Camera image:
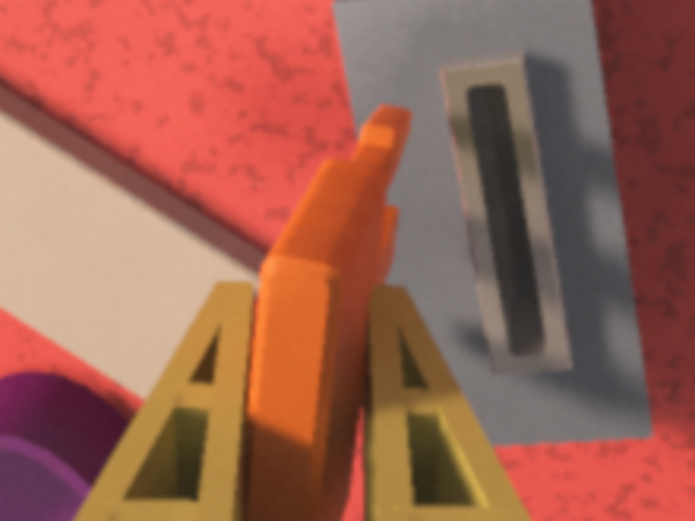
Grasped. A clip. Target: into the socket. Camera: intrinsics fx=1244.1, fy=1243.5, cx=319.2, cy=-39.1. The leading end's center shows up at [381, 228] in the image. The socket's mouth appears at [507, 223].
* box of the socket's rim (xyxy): [464, 82, 548, 357]
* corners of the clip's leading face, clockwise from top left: [379, 103], [412, 109], [382, 347], [351, 340]
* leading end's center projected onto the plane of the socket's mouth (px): [385, 213]
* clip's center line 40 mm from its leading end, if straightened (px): [328, 418]
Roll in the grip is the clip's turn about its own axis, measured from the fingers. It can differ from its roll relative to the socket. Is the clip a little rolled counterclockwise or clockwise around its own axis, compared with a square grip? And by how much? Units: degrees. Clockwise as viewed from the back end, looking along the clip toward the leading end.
clockwise, 4.4 degrees
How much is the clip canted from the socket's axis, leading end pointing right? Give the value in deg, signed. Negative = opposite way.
3.4
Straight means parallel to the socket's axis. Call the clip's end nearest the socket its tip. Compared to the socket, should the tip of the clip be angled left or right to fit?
Left.
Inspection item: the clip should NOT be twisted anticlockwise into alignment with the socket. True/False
False
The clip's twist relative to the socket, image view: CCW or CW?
CW
